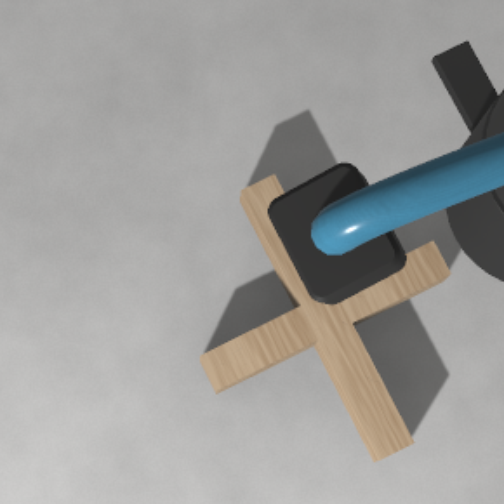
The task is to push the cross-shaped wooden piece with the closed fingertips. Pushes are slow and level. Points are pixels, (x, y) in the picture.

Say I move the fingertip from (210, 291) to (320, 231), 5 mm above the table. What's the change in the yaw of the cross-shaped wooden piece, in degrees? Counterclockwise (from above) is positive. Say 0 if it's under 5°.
-26
